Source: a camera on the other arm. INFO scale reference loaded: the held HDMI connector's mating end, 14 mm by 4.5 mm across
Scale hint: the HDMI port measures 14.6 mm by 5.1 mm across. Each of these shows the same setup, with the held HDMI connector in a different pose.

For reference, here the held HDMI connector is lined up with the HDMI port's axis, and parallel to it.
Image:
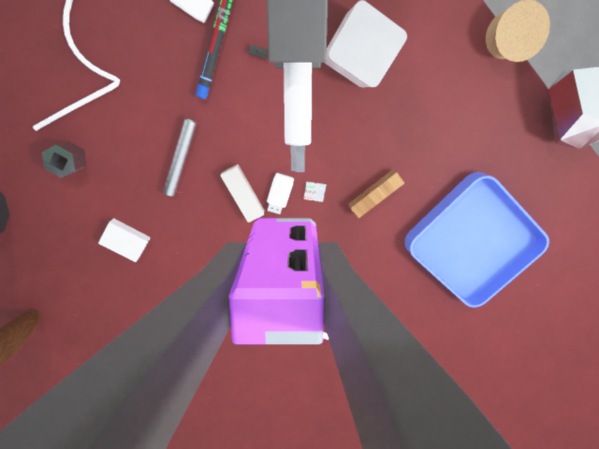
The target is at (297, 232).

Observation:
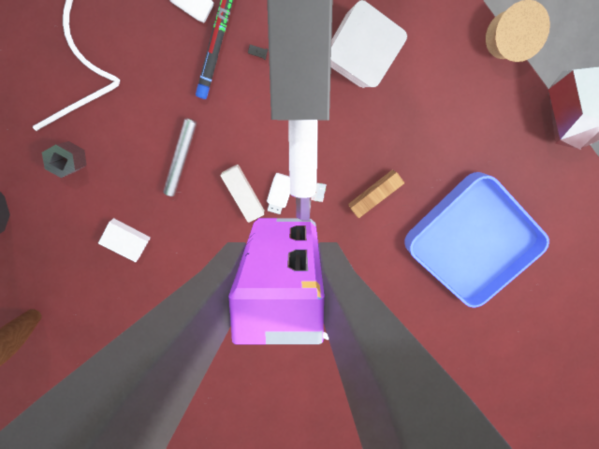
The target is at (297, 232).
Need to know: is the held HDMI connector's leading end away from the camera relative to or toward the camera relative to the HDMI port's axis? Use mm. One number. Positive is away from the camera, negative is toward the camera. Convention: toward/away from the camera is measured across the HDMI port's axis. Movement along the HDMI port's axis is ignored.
-3.2
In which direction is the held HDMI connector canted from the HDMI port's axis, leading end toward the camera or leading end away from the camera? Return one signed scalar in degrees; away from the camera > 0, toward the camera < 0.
6
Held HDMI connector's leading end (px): (303, 212)

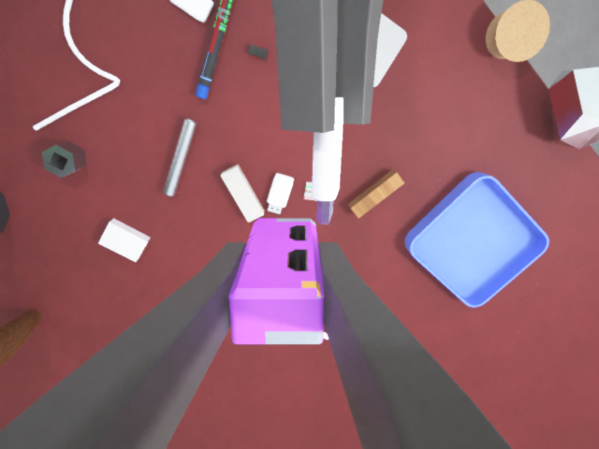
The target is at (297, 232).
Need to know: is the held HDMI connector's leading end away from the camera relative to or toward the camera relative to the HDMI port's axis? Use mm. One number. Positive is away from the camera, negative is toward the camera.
2.1
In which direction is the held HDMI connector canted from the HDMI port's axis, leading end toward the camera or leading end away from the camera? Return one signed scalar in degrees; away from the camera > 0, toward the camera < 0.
0
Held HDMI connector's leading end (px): (324, 217)

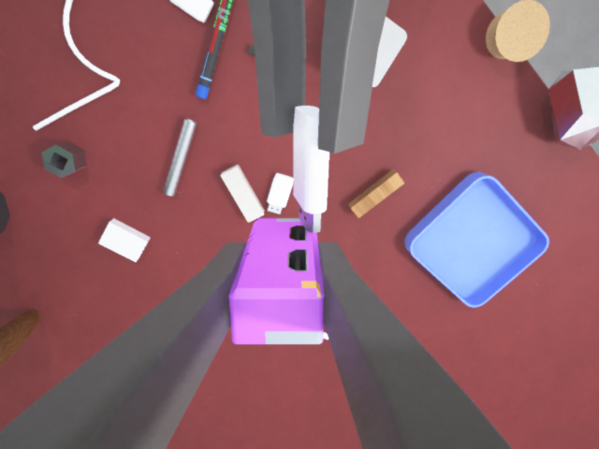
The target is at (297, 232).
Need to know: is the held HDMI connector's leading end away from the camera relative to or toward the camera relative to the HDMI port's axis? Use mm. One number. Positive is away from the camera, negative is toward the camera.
4.9
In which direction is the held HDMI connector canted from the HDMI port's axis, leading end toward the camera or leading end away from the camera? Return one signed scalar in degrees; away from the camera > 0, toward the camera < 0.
8
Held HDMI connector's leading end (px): (308, 224)

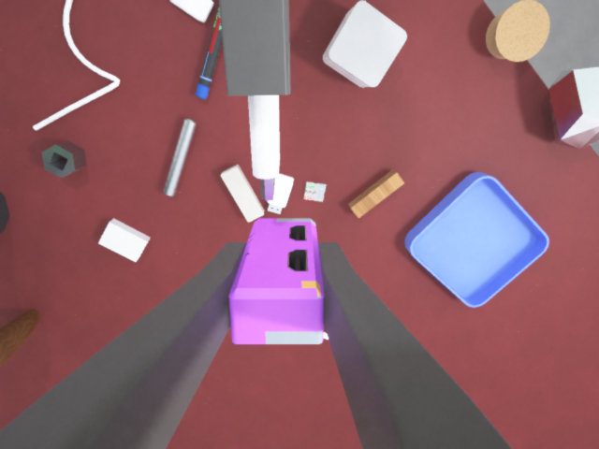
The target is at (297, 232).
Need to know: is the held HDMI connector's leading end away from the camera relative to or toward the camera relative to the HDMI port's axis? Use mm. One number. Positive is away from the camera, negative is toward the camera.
-0.1
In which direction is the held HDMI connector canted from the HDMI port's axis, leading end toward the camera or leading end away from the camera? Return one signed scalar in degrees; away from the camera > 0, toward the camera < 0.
12
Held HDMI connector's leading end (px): (267, 191)

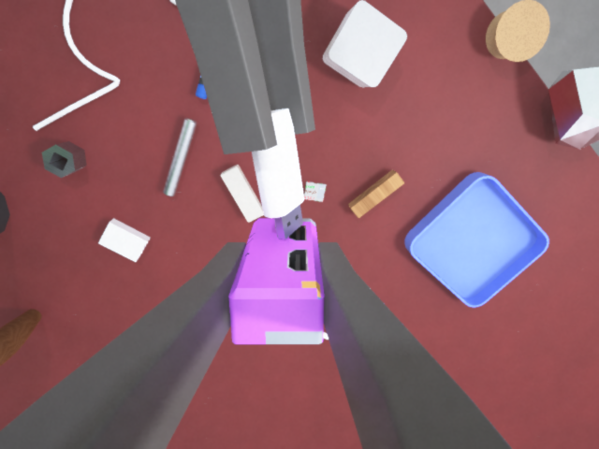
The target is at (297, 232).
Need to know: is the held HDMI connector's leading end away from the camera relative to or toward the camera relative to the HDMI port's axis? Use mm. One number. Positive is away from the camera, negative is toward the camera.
-1.3
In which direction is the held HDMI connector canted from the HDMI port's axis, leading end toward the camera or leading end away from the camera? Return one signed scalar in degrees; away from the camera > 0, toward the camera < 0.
1
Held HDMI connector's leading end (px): (289, 231)

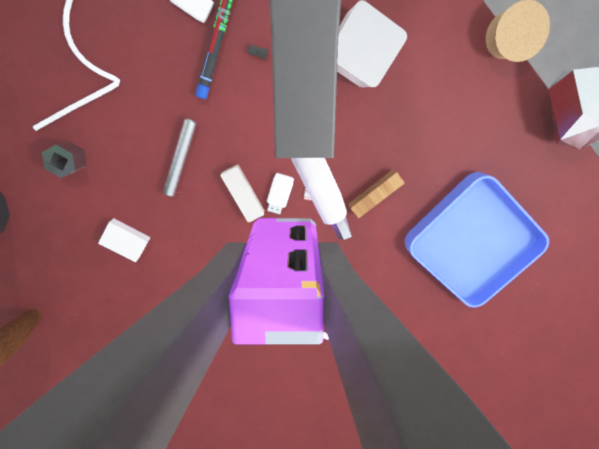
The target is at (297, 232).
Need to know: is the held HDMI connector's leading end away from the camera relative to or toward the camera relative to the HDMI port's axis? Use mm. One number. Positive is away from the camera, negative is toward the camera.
-3.3
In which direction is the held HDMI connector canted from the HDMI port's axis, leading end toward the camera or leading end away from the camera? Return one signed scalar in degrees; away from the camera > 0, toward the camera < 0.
14
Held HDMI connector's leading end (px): (342, 228)

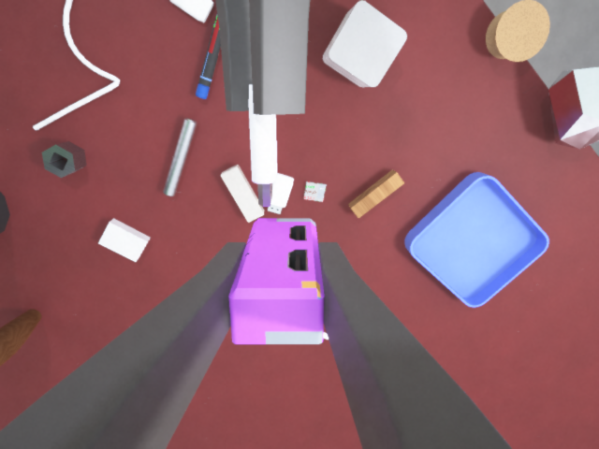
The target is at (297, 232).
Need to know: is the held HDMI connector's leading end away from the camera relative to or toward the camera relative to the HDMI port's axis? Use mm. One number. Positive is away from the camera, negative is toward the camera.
10.0
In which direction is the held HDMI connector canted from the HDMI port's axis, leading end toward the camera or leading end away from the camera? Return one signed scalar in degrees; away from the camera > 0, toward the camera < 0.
0
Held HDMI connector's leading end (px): (265, 201)
